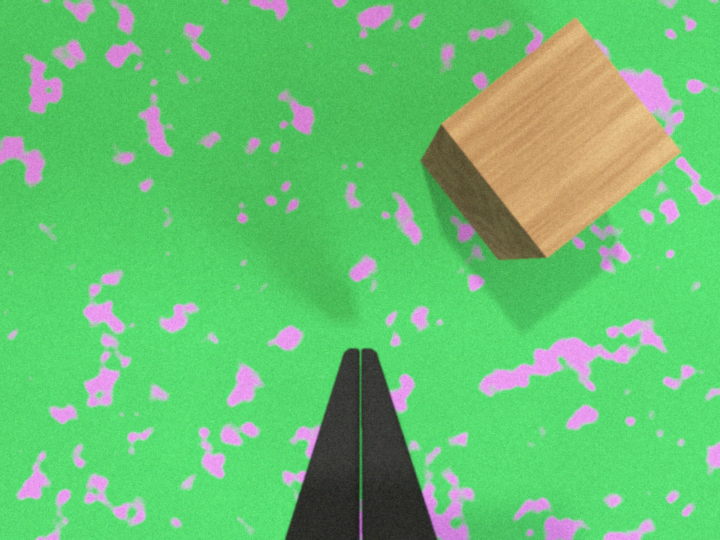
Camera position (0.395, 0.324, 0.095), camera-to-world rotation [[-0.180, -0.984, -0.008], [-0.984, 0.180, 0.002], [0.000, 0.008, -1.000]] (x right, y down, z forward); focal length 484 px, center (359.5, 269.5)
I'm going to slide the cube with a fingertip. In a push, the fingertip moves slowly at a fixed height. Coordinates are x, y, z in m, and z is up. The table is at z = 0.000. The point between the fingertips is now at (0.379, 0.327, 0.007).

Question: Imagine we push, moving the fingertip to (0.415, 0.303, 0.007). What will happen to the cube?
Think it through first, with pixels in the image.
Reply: The push goes from (360, 355) to (452, 136).
In the image, it goes mostly up.
The center of mass is at (531, 157). Projected to the push's height, it's at (521, 163).
The push's line passes left of the center of mass.
Pushing up, left of the center of mass, turns it clockwise.
Answer: It slides, and turns clockwise by about 25° (seen from above).
